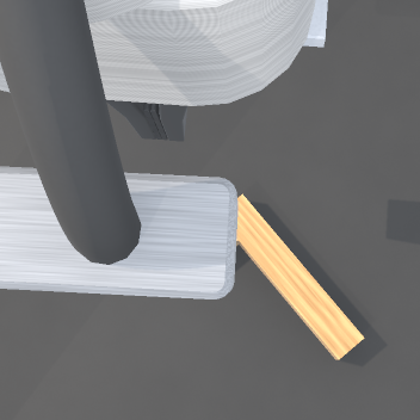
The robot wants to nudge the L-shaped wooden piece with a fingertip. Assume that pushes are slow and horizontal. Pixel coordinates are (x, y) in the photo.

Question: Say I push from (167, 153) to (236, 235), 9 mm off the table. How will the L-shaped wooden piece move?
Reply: It slides along with almost no turn.
